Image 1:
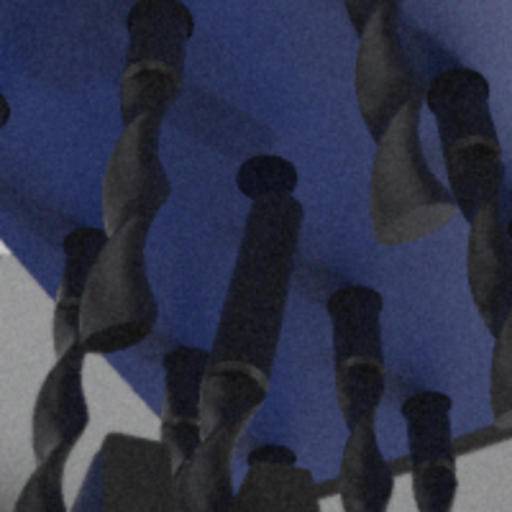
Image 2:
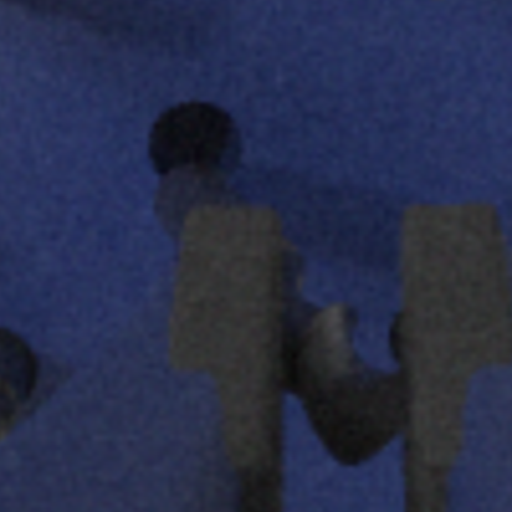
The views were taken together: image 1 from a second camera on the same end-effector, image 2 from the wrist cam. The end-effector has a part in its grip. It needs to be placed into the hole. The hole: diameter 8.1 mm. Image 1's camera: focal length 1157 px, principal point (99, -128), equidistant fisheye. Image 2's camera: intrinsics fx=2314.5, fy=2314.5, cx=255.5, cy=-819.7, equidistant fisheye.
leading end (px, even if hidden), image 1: (277, 210)
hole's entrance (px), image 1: (266, 178)
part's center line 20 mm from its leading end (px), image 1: (251, 321)
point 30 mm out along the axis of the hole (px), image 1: (266, 350)
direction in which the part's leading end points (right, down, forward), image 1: [0.26, -0.36, 0.90]
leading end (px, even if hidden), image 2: (193, 202)
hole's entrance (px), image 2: (195, 146)
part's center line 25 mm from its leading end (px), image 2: (245, 263)
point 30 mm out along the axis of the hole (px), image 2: (191, 210)
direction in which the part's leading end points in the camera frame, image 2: [-0.17, 0.25, 0.95]
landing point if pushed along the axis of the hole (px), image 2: (194, 181)
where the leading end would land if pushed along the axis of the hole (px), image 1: (276, 161)

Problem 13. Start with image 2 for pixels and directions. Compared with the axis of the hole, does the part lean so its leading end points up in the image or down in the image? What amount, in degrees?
0°

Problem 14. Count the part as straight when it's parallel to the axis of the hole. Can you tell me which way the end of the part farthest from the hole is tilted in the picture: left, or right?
Right

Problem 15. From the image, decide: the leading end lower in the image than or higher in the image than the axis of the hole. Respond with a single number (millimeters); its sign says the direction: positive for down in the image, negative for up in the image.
+3

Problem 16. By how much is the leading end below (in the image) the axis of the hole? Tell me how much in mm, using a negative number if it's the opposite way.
+3

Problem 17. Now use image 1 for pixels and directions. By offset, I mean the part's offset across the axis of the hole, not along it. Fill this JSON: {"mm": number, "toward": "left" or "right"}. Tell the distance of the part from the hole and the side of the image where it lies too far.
{"mm": 1, "toward": "right"}

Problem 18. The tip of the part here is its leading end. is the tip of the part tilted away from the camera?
yes

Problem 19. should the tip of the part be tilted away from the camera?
no
